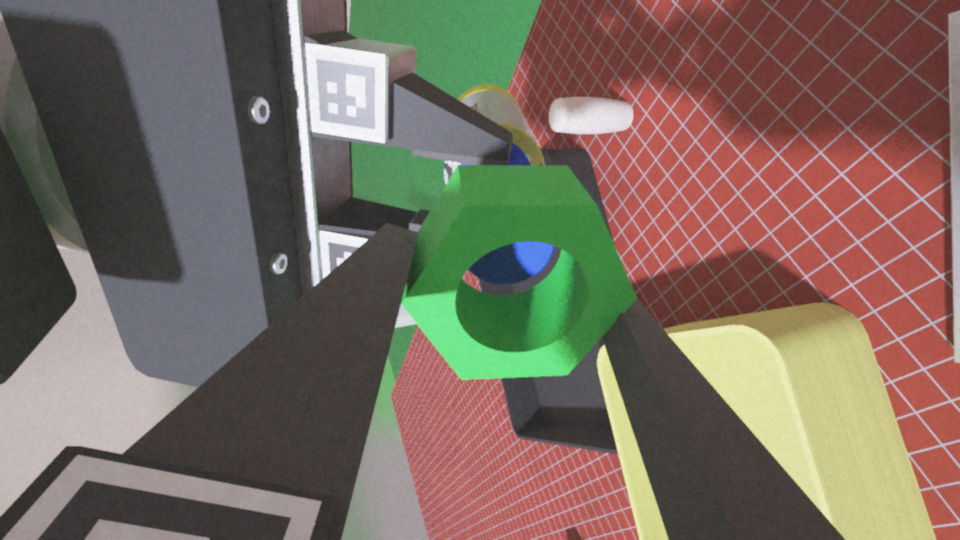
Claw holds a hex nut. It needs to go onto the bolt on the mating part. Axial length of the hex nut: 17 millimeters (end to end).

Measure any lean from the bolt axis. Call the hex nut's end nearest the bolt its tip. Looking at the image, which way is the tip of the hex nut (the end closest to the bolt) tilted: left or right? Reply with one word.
left

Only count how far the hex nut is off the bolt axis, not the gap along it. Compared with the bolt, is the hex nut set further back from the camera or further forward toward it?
Further forward

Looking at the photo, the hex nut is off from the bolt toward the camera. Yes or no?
Yes

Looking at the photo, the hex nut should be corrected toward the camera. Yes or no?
No

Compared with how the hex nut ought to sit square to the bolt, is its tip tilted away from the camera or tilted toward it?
Toward it

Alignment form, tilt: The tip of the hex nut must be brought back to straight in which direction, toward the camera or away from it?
The tip must be brought back 2° away from the camera.

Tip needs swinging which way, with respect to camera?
Away from the camera.
